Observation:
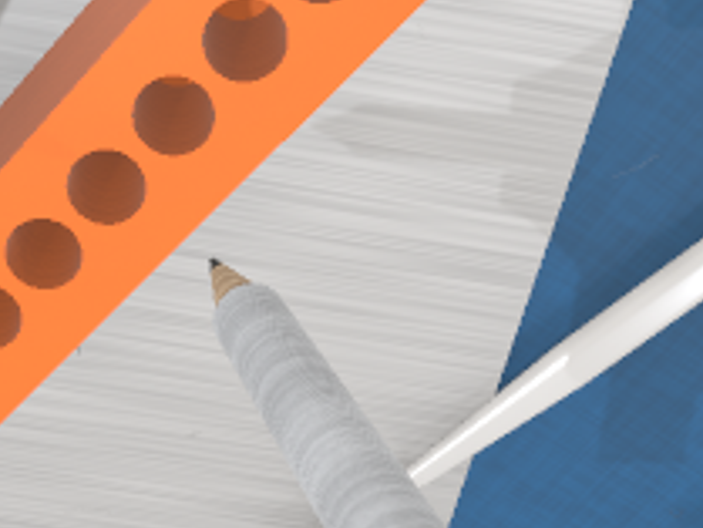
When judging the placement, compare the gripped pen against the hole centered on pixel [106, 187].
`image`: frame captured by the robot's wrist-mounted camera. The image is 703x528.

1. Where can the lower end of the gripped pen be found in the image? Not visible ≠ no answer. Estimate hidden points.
(212, 260)
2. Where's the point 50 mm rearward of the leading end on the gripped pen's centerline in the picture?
(301, 400)
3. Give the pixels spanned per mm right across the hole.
5.6
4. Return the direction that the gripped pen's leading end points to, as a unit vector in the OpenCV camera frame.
[-0.19, -0.45, 0.87]
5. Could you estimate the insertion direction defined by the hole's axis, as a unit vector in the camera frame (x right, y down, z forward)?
[0.03, -0.53, 0.85]
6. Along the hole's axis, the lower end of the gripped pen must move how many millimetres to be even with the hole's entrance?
25.7 mm
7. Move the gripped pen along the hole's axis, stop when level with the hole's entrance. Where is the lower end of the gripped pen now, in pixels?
(212, 198)
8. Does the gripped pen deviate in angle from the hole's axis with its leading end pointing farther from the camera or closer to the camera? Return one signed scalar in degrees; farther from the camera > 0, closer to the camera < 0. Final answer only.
+6
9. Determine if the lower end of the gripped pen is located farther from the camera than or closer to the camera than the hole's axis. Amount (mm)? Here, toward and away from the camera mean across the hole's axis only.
Farther, 0.2 mm
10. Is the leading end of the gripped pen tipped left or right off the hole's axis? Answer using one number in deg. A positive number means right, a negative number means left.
-12
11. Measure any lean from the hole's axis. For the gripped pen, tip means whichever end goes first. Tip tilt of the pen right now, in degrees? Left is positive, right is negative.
+12°
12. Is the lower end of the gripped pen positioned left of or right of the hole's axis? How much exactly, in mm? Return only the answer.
Right, 19.0 mm
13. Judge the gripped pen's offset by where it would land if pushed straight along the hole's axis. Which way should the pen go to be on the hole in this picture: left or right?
left
